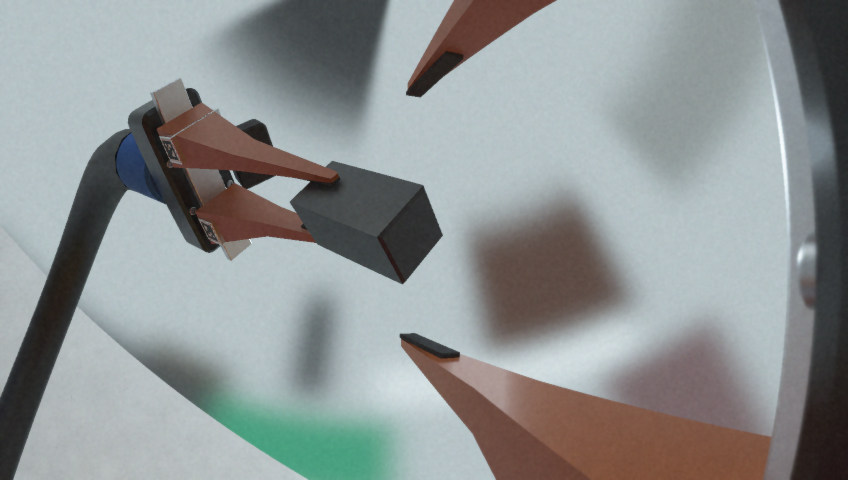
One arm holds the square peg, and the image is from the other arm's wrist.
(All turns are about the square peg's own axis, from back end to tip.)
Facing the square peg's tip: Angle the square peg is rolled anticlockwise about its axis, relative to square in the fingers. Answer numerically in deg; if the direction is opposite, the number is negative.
11
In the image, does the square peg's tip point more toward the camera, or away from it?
toward
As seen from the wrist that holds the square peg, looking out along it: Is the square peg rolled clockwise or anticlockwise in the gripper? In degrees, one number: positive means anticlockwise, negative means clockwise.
-11
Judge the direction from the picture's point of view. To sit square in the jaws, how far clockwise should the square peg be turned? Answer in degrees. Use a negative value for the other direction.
11
